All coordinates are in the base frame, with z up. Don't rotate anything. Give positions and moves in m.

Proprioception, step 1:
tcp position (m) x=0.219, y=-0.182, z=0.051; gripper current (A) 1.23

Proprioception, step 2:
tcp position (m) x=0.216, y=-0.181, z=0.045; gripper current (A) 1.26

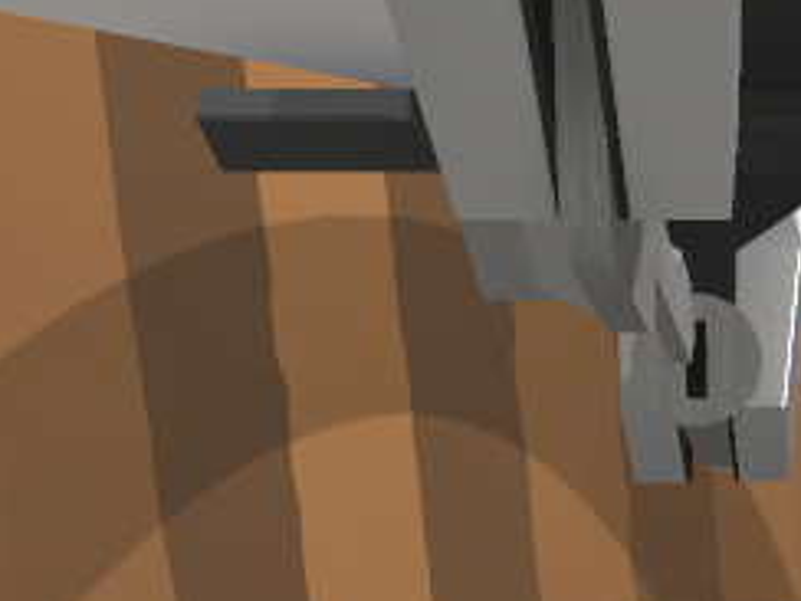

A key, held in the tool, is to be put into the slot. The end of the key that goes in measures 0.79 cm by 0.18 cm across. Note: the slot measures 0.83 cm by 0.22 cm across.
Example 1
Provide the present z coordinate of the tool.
0.045
